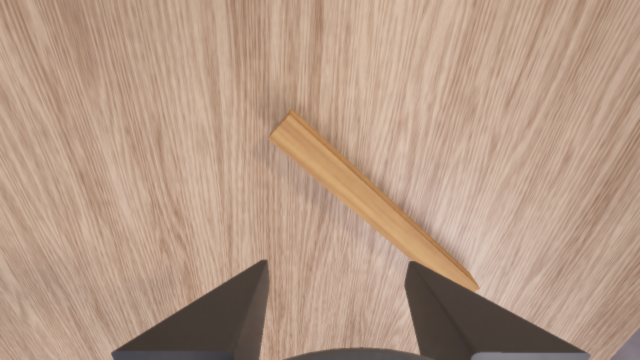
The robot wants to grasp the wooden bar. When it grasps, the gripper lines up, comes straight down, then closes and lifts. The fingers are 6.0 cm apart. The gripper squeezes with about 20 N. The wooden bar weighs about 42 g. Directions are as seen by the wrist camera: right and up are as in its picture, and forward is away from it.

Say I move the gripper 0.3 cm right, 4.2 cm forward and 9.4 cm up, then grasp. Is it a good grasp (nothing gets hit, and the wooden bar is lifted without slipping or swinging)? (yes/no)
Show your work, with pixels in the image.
Open fingertips: (286, 88) and (388, 90)
Their height above the table: 0.7 cm
Way in: clear.
Between the pads: nothing. They close 0.6 cm to the side of it.
Answer: no

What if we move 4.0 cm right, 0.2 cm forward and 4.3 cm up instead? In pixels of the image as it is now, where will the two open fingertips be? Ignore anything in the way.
(361, 172) and (496, 174)

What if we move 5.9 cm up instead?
(268, 135) and (406, 137)

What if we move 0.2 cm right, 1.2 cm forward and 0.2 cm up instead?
(277, 259) and (402, 260)

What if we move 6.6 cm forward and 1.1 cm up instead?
(287, 222) and (375, 223)
